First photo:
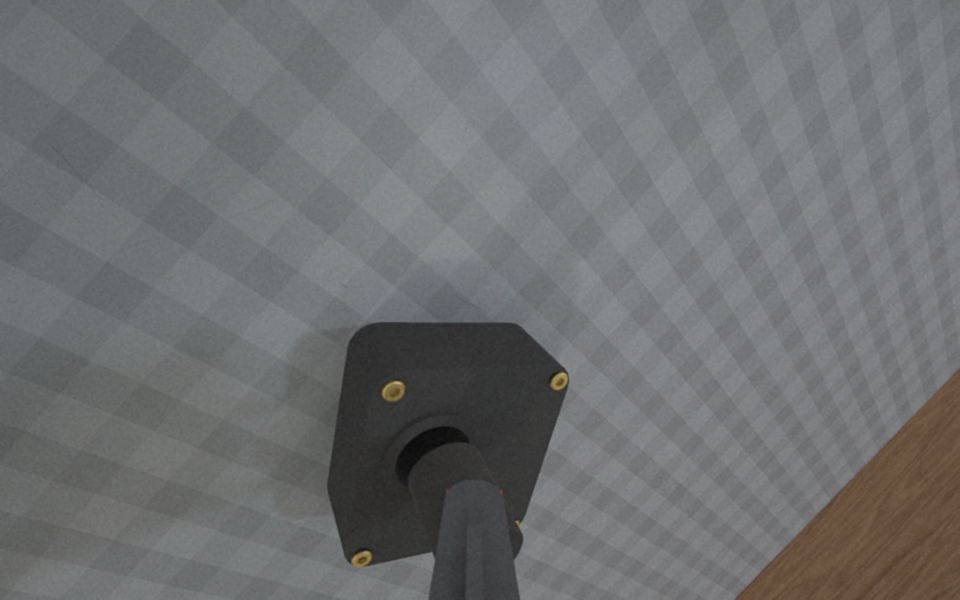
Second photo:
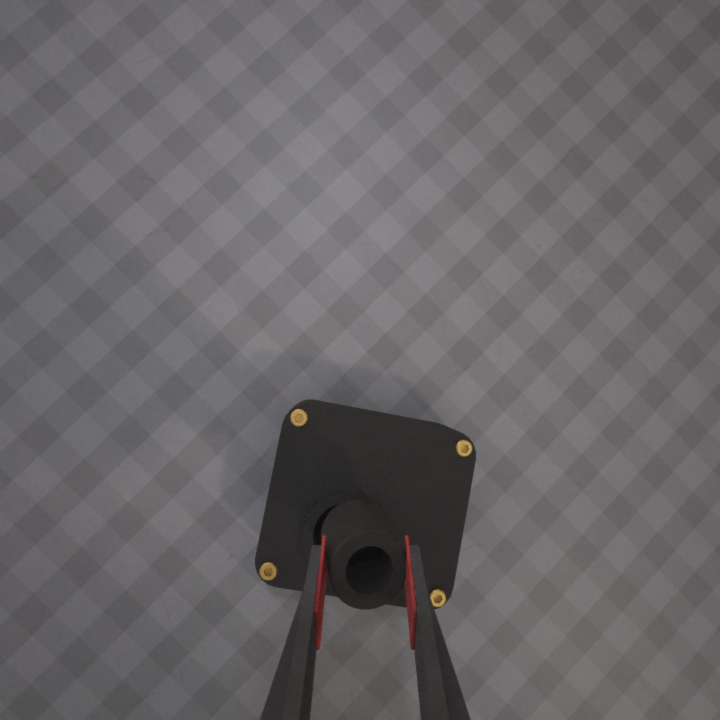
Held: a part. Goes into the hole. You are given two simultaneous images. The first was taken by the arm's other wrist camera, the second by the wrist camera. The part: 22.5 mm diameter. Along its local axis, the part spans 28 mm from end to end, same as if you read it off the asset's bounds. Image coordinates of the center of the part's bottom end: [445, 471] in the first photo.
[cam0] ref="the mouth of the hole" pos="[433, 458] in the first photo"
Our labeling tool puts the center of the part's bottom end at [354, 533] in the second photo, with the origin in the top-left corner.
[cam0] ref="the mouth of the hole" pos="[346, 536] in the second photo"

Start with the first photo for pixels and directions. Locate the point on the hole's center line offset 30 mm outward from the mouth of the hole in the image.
[476, 540]
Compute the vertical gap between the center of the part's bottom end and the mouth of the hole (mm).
3.6 mm
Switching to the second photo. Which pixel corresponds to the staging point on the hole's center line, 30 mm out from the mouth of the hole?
[350, 573]
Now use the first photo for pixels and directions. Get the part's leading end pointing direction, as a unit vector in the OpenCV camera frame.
[-0.38, -0.51, 0.77]
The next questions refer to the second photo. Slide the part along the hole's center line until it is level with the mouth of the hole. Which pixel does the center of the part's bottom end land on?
[353, 529]
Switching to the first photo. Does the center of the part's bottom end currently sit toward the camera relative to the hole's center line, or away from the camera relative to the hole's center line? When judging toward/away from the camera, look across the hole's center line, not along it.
away
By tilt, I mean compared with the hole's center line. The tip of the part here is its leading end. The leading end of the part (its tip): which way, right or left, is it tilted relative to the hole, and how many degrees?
Right, 4°
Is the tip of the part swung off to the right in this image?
Yes.
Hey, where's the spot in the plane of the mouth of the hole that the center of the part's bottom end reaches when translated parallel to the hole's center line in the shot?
[440, 463]
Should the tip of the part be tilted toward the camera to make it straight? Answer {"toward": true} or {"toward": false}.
{"toward": false}
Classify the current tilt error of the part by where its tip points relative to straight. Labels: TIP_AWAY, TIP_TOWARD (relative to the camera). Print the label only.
TIP_TOWARD
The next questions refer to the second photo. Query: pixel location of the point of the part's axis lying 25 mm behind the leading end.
[367, 565]
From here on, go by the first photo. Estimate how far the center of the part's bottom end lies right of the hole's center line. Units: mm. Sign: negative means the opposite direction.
1.2
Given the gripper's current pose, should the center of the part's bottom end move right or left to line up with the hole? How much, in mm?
left, 1.2 mm
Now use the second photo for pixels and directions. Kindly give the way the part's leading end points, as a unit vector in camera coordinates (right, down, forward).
[-0.18, 0.01, 0.98]
